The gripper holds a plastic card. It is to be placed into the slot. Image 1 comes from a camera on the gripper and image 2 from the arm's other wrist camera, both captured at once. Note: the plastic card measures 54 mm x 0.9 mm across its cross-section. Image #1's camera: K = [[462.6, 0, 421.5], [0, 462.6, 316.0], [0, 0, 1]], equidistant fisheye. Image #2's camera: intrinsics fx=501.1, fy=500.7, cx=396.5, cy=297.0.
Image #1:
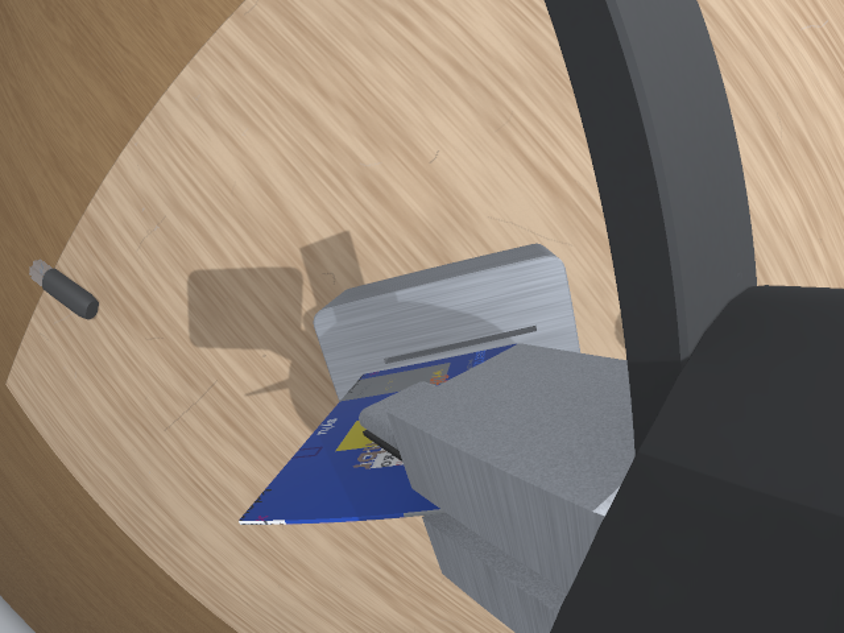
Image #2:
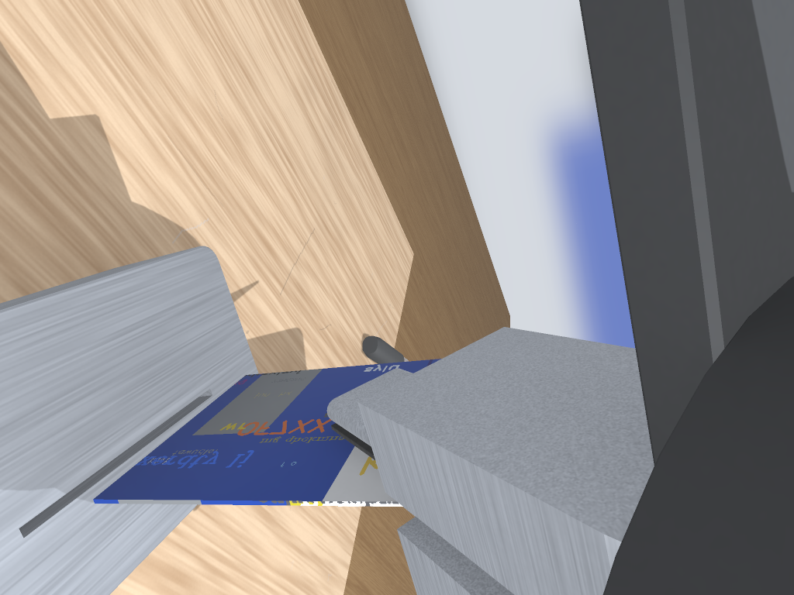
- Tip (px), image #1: (438, 360)
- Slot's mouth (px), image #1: (459, 345)
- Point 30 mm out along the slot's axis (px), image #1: (455, 379)
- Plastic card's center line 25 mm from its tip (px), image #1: (426, 387)
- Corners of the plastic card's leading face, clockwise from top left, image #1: (366, 373), (513, 343), (514, 346), (367, 375)
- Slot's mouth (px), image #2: (136, 447)
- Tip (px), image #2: (185, 426)
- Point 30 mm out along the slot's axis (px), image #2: (239, 439)
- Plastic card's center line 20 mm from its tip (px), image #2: (256, 422)
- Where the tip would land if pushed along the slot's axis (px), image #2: (157, 428)
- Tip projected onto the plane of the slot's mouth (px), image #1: (440, 351)

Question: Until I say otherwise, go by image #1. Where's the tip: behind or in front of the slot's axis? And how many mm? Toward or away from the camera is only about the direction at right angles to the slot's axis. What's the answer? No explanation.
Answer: 3 mm behind

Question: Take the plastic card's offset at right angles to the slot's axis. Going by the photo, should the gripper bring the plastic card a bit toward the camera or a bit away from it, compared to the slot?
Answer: A bit toward the camera, 3 mm.

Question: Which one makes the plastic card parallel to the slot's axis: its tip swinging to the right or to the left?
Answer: Left

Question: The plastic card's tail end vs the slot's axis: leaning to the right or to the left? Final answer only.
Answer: Left

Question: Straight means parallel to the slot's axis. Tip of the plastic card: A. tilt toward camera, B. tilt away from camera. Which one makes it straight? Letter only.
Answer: A

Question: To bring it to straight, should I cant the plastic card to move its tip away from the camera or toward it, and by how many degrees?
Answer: Tip toward the camera, 2°

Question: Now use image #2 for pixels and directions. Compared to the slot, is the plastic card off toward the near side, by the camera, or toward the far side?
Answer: Toward the far side, 6 mm.

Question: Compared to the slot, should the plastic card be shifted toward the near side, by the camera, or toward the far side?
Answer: Toward the near side, 6 mm.

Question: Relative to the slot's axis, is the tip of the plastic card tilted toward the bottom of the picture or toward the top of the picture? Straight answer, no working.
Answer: Up
